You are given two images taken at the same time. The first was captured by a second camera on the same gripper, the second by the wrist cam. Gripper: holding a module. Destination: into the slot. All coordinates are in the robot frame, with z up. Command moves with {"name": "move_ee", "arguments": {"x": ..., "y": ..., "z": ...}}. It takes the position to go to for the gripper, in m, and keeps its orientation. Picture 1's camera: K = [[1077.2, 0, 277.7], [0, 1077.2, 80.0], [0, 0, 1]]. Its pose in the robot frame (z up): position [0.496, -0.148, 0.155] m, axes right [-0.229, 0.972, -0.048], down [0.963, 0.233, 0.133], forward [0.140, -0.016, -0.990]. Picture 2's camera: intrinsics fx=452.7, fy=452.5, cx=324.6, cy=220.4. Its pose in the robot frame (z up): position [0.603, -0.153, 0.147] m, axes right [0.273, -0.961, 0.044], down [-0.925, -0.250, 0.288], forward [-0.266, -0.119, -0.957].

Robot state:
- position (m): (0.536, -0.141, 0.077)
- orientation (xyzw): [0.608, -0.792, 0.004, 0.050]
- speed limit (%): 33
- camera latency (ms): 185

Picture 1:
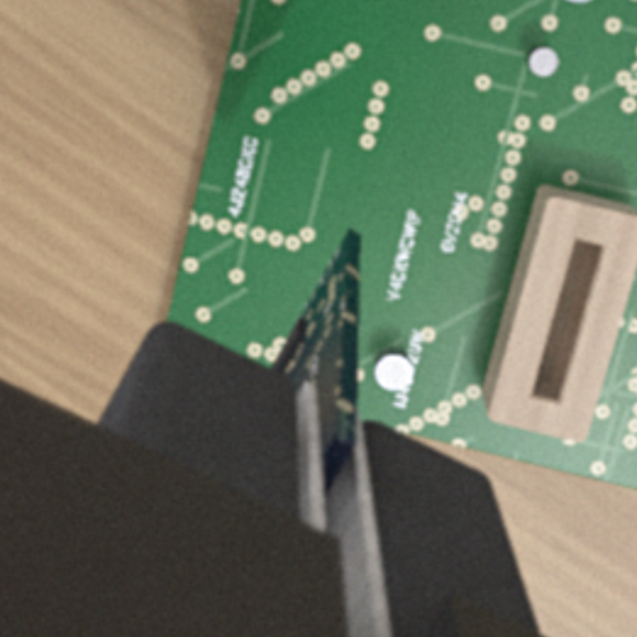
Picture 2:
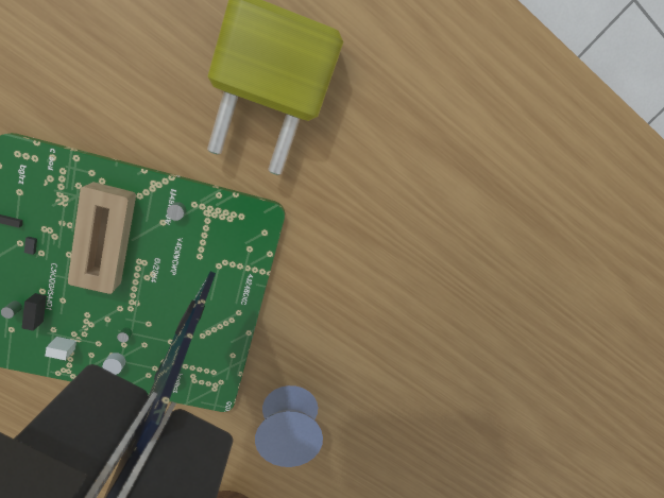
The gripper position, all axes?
(0.536, -0.141, 0.077)
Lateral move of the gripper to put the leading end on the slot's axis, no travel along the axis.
{"name": "move_ee", "arguments": {"x": 0.537, "y": -0.105, "z": 0.077}}
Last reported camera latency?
185 ms
